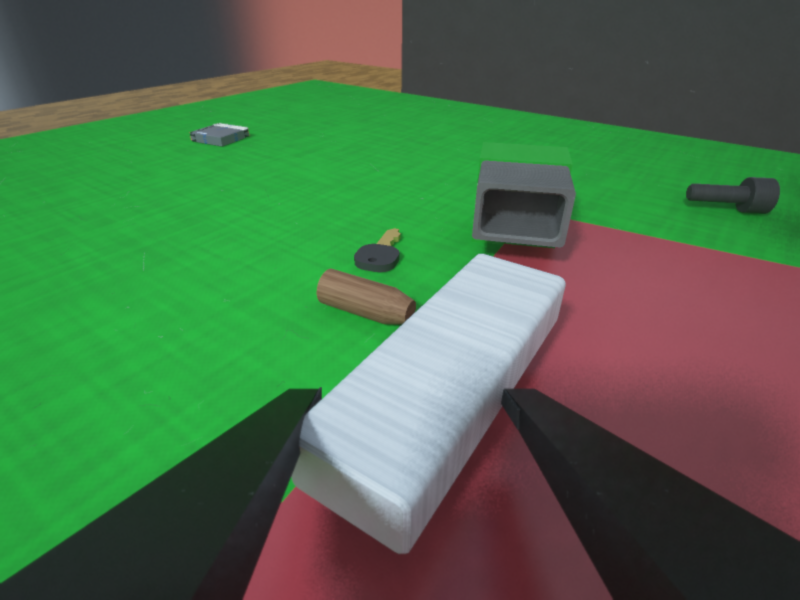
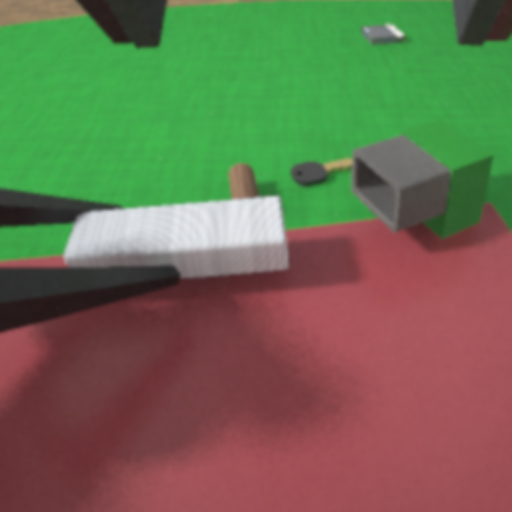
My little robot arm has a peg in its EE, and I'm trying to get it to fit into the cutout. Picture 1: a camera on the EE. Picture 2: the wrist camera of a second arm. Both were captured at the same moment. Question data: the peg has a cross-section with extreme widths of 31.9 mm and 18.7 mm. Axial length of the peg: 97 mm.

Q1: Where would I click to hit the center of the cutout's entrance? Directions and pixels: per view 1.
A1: (521, 215)
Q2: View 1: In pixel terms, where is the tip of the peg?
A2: (516, 286)
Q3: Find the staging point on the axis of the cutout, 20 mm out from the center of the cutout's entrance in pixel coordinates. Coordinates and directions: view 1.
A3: (521, 236)
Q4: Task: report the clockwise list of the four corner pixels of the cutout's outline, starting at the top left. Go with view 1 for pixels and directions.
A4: (484, 190), (567, 196), (557, 240), (479, 233)
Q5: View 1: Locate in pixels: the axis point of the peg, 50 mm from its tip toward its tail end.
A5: (448, 368)
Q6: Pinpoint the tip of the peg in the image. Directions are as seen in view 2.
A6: (284, 231)
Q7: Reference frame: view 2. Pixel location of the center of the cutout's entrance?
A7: (373, 190)
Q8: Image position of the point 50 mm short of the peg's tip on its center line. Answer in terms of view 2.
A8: (173, 241)
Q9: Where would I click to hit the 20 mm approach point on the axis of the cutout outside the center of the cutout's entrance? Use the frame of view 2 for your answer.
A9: (337, 203)
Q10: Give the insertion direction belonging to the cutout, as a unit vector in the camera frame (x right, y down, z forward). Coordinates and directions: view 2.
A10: [0.86, -0.28, 0.42]
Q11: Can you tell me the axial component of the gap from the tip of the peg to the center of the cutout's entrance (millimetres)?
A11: 46.4 mm
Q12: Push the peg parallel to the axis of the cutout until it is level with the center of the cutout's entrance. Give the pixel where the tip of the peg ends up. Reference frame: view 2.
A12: (371, 200)
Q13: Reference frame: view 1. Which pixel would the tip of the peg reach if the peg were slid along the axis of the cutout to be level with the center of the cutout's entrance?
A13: (516, 229)
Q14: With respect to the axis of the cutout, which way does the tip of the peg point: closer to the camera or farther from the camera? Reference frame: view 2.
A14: closer
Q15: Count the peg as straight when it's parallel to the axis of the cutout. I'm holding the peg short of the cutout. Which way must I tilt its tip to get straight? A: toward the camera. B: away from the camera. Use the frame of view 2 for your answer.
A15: B
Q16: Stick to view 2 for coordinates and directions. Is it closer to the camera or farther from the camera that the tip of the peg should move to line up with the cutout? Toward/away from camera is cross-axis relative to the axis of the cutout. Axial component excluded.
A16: closer
